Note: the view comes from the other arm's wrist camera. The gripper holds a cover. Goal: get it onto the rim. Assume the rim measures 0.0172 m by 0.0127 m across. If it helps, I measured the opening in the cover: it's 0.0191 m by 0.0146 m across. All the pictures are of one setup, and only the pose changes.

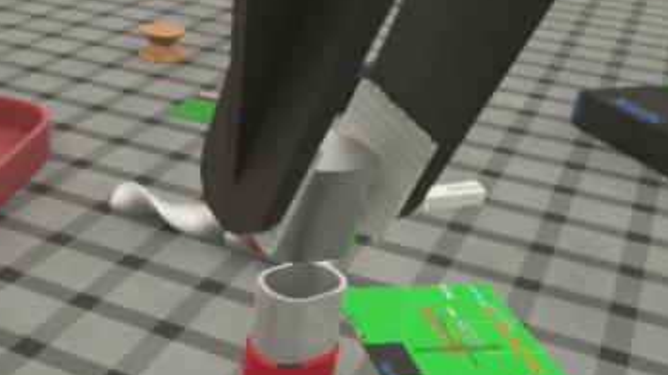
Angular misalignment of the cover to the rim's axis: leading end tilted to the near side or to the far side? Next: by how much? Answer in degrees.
Near side, 2°
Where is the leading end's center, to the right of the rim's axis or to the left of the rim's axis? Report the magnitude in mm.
Left, 3.1 mm
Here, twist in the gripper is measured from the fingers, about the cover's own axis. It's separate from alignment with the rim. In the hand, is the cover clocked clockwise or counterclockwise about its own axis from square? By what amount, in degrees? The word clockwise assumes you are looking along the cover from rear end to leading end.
0°
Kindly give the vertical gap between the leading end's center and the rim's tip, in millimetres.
12.8 mm

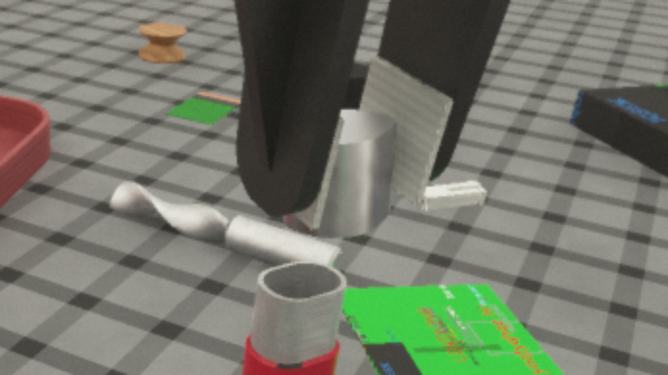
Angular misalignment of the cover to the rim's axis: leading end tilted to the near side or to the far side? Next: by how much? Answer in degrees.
Near side, 4°
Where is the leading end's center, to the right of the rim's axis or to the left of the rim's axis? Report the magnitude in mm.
Right, 4.4 mm
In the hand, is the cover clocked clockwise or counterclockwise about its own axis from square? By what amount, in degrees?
Counterclockwise, 29°
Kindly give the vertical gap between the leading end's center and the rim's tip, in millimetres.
12.4 mm

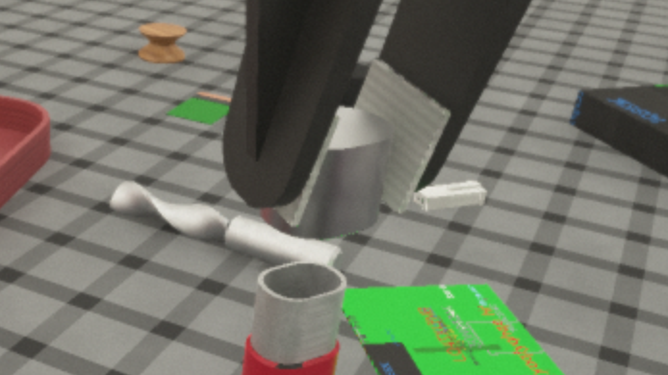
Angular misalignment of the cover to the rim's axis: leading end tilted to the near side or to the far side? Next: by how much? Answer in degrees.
Far side, 1°
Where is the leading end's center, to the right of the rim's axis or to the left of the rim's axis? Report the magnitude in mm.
Right, 1.2 mm
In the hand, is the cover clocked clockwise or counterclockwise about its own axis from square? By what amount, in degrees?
0°
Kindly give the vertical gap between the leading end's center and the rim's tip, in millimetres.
13.4 mm

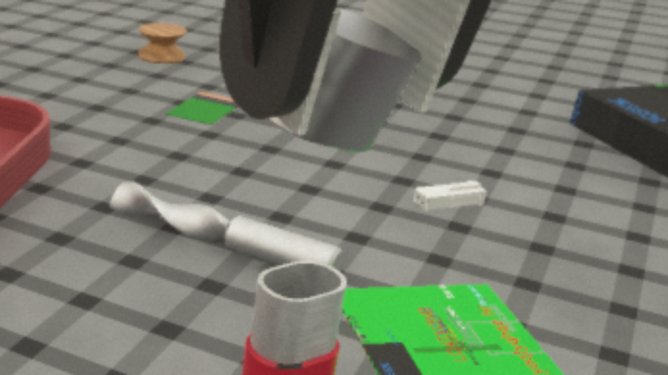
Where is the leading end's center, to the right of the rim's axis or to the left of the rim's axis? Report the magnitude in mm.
Left, 2.3 mm
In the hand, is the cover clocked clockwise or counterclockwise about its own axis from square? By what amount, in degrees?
Clockwise, 11°
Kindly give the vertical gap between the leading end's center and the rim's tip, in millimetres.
31.7 mm

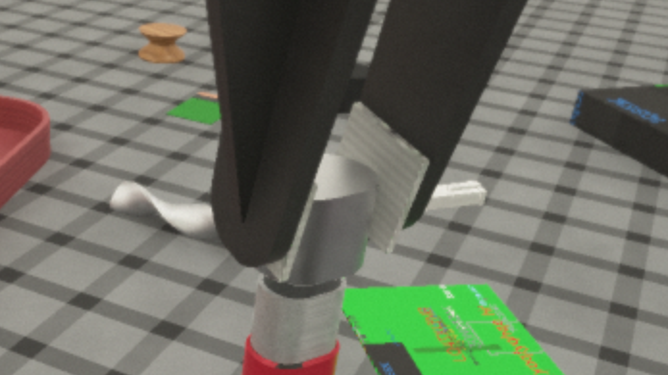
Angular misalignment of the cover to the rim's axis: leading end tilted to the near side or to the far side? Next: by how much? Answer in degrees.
0°
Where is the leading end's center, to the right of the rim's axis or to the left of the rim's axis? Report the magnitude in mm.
0.0 mm
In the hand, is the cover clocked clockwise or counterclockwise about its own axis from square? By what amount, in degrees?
0°
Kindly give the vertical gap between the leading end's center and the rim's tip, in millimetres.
4.6 mm

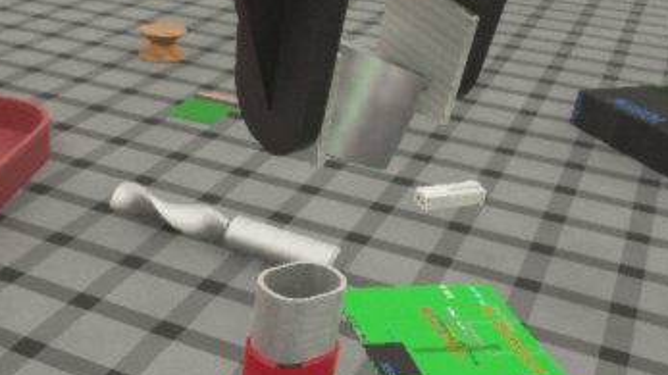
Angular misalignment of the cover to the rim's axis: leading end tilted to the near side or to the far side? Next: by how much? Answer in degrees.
Near side, 12°
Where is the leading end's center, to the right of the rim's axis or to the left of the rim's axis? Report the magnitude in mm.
Right, 1.5 mm
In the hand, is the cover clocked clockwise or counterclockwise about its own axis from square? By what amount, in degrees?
0°
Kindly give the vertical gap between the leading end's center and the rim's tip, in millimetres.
26.1 mm

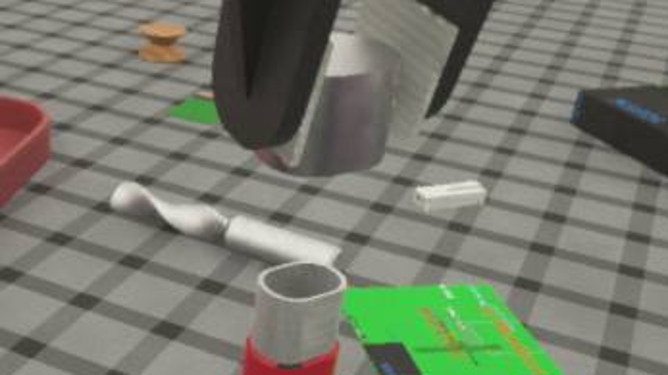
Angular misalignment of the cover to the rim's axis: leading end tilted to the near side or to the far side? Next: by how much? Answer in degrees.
Far side, 3°
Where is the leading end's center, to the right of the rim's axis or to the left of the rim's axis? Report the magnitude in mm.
Left, 0.5 mm
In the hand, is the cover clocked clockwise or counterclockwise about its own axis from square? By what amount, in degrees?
Clockwise, 7°
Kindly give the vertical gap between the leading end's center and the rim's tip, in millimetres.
27.9 mm

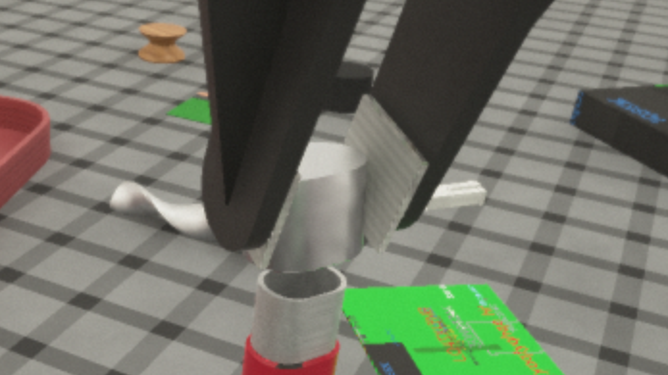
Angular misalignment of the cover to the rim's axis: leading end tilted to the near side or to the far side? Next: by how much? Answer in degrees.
Near side, 3°
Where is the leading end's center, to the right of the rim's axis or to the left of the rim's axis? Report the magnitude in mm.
Left, 0.8 mm
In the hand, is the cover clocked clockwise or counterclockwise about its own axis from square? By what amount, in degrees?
Clockwise, 1°
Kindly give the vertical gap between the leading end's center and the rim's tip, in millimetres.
7.9 mm
